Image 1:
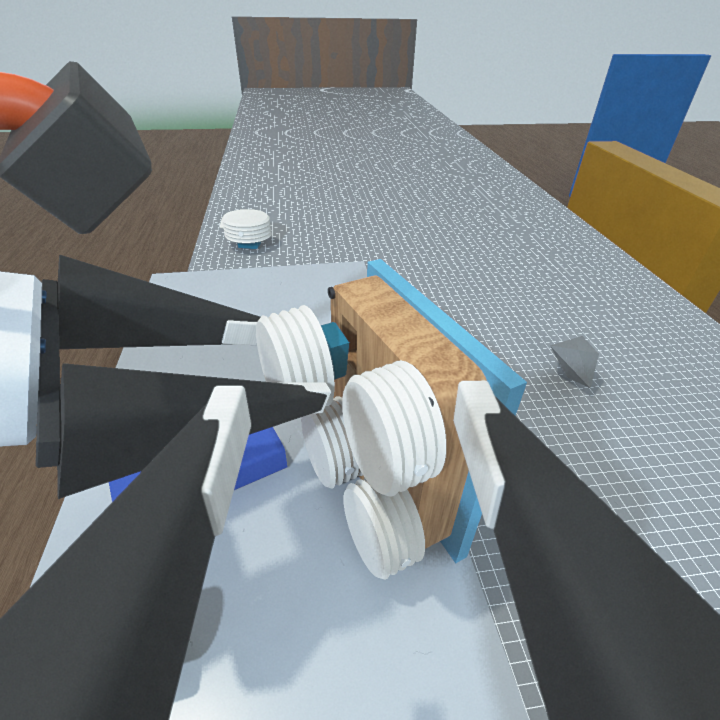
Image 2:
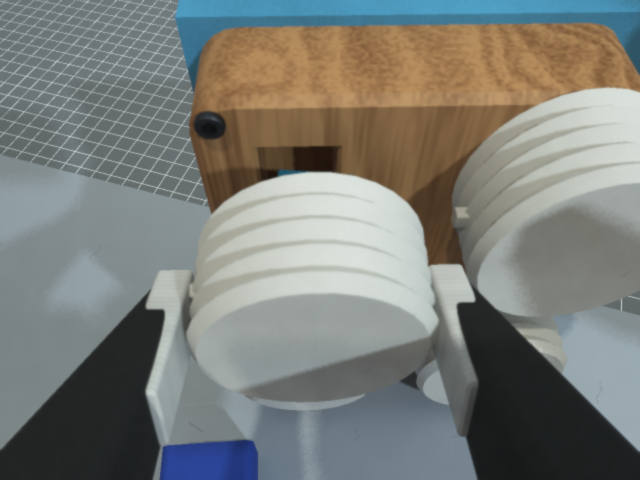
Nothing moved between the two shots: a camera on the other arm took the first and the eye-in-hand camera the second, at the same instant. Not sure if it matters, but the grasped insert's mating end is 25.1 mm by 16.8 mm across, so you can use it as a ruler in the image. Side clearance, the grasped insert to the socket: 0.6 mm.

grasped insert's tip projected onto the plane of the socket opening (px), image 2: [309, 188]
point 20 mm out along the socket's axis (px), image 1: [313, 353]
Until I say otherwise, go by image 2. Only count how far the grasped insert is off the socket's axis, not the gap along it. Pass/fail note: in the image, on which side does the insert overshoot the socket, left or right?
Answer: Right
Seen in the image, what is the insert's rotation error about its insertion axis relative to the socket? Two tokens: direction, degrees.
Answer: clockwise 8
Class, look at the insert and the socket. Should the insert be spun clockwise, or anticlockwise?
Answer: anticlockwise
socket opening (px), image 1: [348, 343]
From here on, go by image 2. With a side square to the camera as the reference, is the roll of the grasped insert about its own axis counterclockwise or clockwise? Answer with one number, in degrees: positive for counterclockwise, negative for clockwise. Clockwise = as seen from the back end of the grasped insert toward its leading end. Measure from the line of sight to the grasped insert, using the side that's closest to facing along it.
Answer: -8
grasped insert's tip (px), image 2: [309, 206]
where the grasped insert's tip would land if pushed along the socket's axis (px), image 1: [350, 346]
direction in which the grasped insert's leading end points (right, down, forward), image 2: [-0.03, -0.82, 0.57]
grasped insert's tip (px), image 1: [341, 349]
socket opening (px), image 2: [299, 187]
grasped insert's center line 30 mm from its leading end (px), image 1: [287, 365]
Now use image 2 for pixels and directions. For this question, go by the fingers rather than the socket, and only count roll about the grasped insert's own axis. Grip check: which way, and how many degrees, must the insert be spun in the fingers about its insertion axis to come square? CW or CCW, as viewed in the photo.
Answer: CCW 8°
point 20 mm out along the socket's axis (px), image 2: [299, 256]
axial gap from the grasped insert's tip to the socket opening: 5.4 mm
